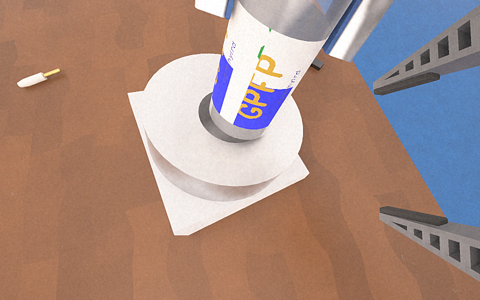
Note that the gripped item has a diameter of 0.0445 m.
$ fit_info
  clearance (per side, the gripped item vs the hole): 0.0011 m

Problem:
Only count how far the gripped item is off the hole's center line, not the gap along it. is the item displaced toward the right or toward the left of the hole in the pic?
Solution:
toward the right

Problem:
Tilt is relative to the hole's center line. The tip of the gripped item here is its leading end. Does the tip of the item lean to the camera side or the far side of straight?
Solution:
It leans to the camera side, by 3°.

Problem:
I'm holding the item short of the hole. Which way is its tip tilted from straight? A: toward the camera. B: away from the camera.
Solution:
A
